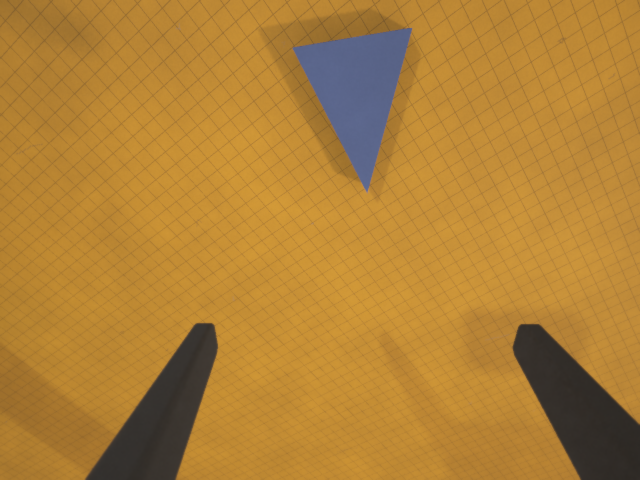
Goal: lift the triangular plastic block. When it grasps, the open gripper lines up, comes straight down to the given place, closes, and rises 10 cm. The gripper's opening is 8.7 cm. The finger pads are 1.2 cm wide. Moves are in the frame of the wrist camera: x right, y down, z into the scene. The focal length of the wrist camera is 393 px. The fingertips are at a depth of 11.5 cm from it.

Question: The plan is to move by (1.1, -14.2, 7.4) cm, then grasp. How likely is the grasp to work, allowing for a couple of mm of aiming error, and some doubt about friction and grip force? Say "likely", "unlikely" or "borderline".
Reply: unlikely
